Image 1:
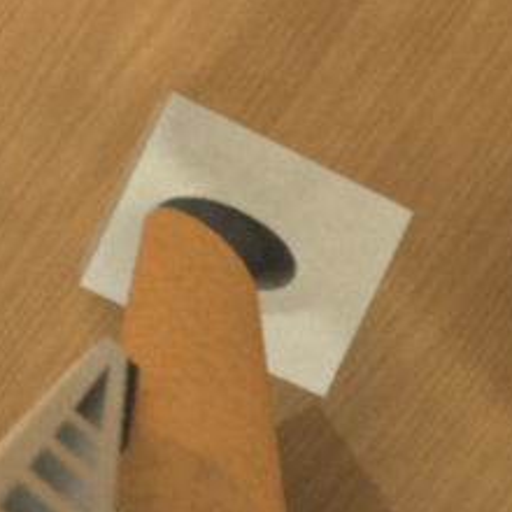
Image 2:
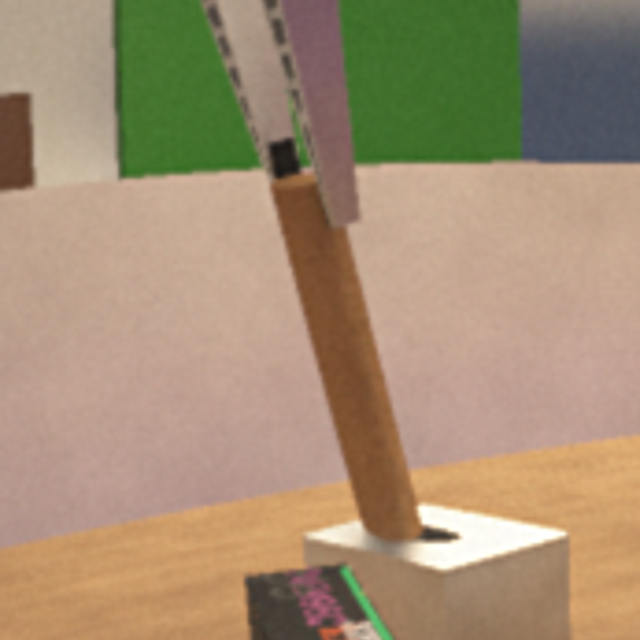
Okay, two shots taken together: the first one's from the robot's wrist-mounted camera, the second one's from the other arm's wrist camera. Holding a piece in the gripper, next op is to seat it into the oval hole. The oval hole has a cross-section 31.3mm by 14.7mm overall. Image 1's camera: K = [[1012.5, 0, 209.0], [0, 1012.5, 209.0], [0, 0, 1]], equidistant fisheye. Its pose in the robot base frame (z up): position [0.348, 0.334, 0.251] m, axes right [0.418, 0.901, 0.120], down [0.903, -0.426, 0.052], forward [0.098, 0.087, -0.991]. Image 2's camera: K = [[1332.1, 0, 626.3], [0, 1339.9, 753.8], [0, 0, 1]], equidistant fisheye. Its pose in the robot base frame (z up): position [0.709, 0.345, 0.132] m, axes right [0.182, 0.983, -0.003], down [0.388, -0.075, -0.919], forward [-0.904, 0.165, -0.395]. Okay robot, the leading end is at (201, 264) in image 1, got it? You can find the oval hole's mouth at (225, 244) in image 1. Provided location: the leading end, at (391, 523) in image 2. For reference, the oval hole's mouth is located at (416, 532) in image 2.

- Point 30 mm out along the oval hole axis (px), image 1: (249, 259)
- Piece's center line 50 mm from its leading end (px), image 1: (199, 371)
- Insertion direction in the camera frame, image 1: [-0.12, -0.05, 0.99]
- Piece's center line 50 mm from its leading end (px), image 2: (341, 338)
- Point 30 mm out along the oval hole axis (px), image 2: (411, 415)
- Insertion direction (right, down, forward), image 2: [0.00, 0.92, 0.40]
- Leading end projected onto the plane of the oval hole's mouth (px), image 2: (392, 534)
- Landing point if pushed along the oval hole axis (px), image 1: (200, 262)
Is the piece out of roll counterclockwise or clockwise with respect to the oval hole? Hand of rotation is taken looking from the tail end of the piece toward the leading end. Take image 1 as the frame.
Clockwise
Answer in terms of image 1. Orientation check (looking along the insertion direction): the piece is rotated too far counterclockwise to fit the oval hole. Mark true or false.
False
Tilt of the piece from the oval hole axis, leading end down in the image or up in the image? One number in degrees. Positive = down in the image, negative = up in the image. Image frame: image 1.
-12.7
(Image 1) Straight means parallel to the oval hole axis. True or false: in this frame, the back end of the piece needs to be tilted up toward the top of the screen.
True
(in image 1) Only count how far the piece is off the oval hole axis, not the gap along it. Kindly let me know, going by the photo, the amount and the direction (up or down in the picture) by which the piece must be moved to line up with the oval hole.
Up, 3.7 mm
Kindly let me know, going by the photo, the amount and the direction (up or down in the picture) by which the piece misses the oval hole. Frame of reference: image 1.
Down, 3.7 mm
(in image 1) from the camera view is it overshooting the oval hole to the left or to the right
to the left
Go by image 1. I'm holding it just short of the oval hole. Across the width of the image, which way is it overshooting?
To the left.
